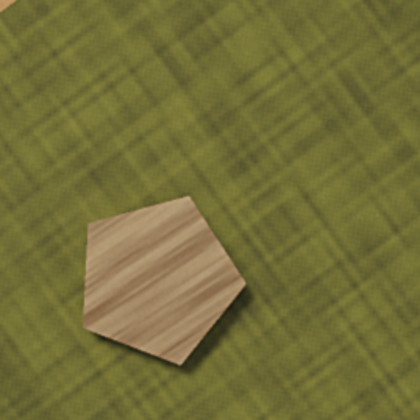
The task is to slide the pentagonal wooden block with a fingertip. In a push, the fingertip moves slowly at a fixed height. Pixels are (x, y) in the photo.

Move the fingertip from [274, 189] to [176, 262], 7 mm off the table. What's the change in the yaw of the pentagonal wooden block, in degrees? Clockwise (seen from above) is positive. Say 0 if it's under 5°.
0
